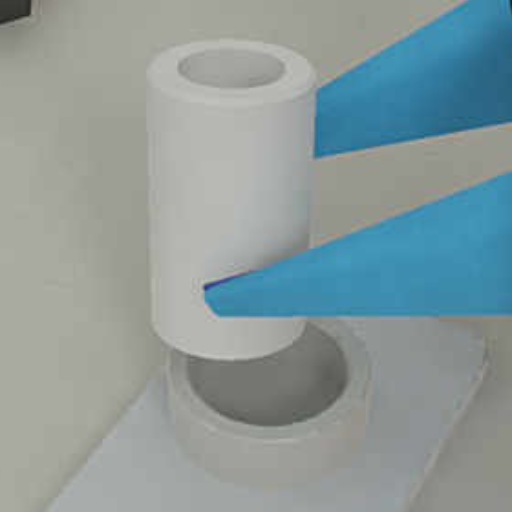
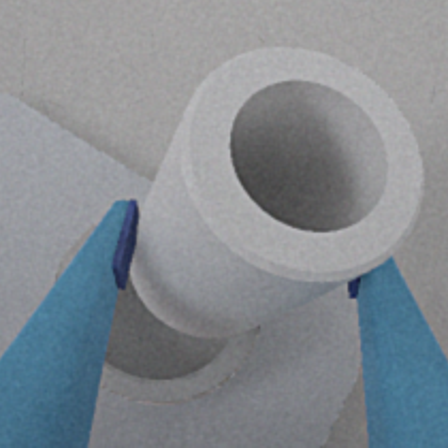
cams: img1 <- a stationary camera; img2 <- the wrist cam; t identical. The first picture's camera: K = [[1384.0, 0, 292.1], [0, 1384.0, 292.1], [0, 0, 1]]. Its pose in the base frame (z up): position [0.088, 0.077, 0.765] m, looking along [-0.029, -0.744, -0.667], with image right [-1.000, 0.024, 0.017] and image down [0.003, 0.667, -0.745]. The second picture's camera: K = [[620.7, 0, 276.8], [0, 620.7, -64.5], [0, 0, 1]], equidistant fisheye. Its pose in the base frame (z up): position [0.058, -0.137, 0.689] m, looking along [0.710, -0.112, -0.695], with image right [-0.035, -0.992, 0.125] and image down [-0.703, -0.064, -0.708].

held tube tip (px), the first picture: (229, 317)
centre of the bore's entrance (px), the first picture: (269, 365)
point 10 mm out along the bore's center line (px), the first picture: (270, 330)
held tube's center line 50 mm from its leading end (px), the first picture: (231, 101)
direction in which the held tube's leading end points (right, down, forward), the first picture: [-0.03, 0.86, 0.51]
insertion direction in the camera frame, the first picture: [-0.02, 0.74, 0.67]
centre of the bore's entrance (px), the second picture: (155, 301)
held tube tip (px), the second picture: (209, 259)
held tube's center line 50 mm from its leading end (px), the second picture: (293, 172)
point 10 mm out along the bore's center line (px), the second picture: (153, 291)
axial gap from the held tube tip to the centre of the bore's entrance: 4 mm
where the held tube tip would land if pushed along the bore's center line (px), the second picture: (209, 264)
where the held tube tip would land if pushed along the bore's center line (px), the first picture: (229, 330)
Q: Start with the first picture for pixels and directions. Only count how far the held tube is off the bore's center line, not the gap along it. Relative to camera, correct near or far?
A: Near
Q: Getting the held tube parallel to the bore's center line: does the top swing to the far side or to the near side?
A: near side
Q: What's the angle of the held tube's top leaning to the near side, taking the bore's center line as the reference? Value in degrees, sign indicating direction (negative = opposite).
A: -11.1
